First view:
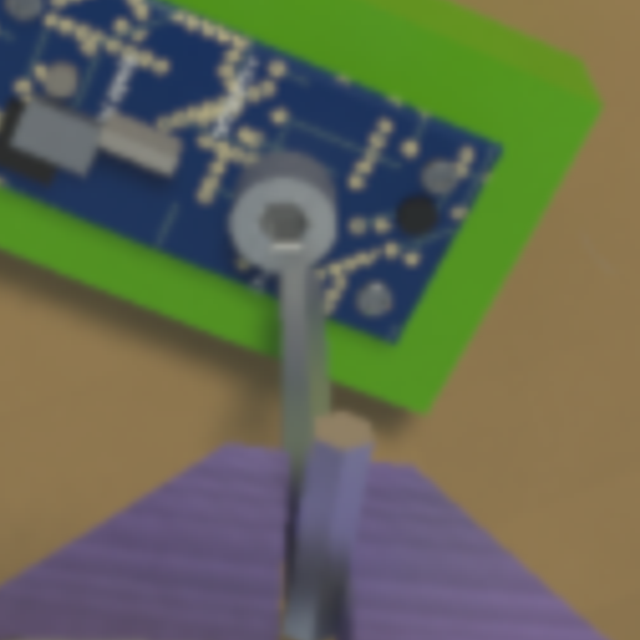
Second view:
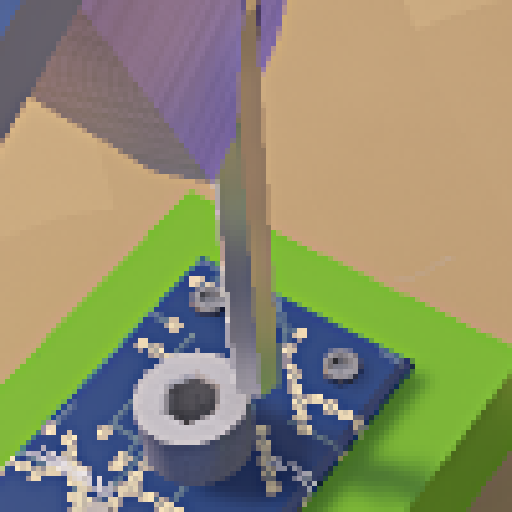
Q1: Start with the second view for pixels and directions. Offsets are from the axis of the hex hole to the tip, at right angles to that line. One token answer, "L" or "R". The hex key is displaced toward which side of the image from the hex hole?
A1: R
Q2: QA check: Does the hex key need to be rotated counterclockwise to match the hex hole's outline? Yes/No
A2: No
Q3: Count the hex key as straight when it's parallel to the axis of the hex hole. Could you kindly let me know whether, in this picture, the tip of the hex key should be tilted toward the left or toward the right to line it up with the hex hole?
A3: The tip should be tilted toward the right.
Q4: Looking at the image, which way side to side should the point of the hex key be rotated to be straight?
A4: Right
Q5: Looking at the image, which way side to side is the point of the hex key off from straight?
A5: Left
